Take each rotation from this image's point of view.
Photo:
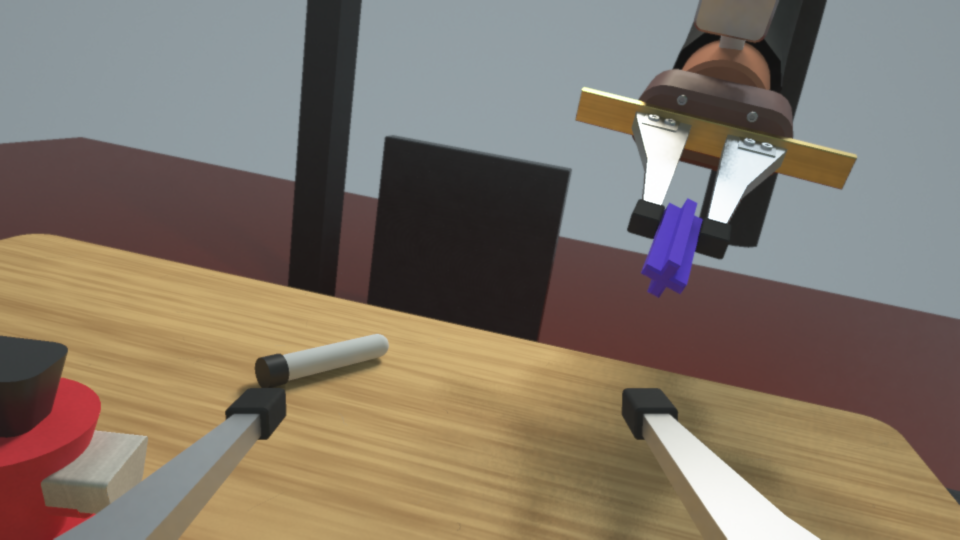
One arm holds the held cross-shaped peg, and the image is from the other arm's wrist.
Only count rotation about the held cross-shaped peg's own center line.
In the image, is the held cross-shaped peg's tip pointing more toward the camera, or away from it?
Toward
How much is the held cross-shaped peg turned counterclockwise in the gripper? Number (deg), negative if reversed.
-12
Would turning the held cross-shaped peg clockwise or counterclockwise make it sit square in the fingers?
Counterclockwise
